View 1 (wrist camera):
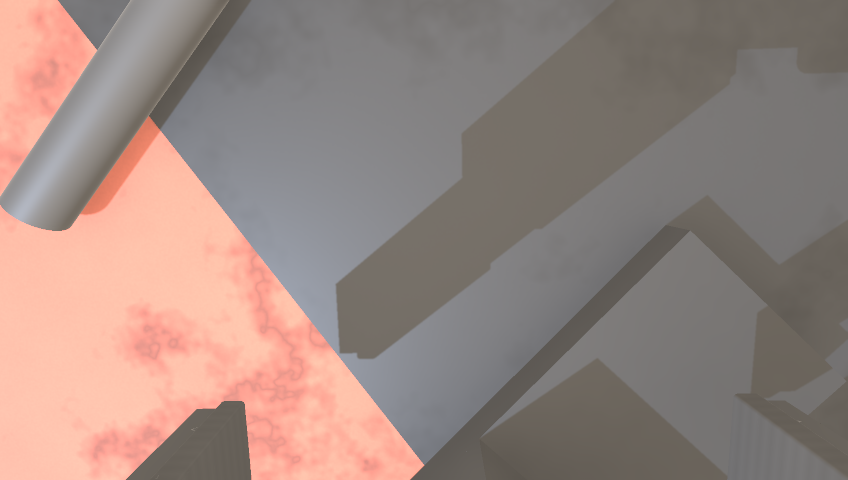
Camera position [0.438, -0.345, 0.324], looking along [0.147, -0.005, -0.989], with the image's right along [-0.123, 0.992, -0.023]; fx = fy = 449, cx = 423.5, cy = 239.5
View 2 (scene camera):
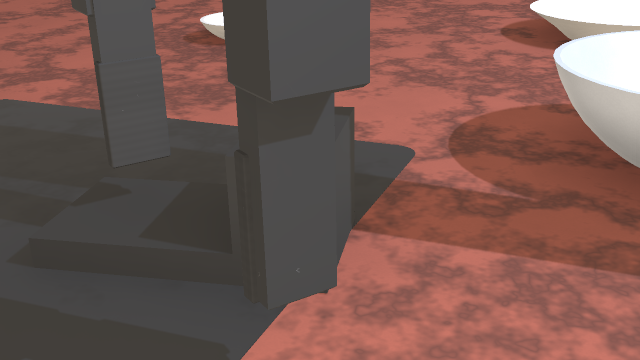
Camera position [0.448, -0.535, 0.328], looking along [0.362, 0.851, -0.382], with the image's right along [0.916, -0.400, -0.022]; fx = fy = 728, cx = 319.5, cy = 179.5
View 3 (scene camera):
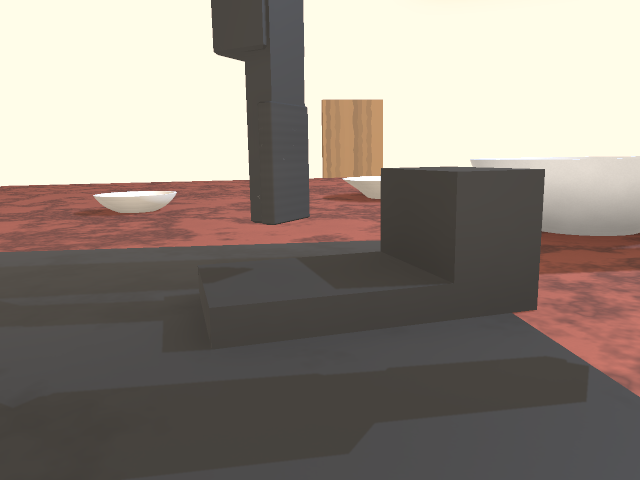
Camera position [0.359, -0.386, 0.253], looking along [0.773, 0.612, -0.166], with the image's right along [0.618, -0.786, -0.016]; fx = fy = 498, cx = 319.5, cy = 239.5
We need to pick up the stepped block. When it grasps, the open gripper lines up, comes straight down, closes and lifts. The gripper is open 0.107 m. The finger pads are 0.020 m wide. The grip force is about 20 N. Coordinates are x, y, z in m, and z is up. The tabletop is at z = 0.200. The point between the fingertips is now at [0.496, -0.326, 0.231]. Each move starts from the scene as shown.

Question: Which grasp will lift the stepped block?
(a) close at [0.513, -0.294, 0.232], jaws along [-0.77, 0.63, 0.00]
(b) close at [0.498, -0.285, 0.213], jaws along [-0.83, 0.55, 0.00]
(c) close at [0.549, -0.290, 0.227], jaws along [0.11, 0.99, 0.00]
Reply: (a)

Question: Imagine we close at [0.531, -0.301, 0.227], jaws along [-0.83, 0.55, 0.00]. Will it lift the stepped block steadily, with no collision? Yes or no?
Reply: Yes

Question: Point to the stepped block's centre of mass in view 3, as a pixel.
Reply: [401, 252]
